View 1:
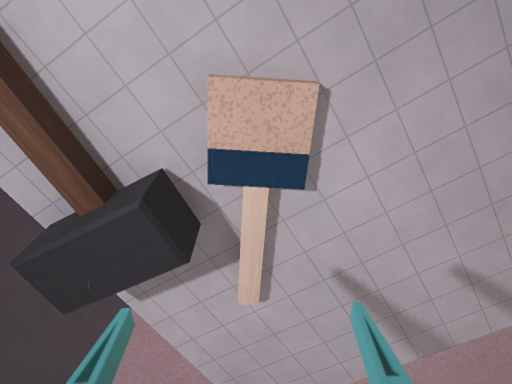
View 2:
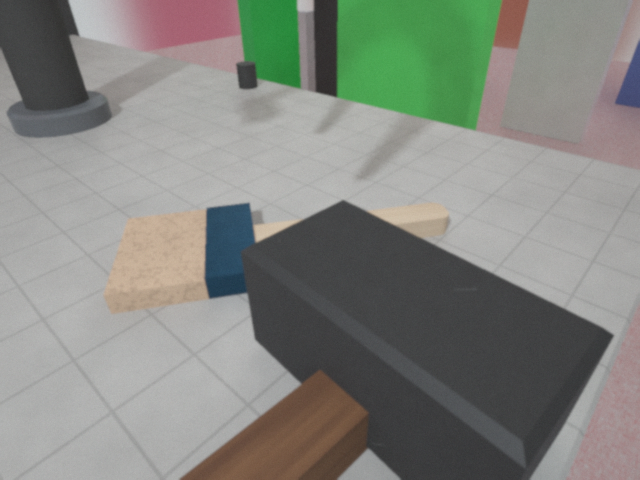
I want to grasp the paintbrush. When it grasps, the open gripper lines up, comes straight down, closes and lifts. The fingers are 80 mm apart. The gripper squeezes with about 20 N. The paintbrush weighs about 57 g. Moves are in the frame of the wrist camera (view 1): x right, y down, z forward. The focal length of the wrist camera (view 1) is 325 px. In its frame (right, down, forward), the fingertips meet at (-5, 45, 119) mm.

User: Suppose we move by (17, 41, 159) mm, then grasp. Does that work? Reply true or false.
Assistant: true

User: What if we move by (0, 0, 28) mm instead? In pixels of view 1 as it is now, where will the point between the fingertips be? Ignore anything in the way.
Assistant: (243, 290)

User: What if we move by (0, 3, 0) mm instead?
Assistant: (241, 322)

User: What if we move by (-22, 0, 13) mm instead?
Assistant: (187, 301)
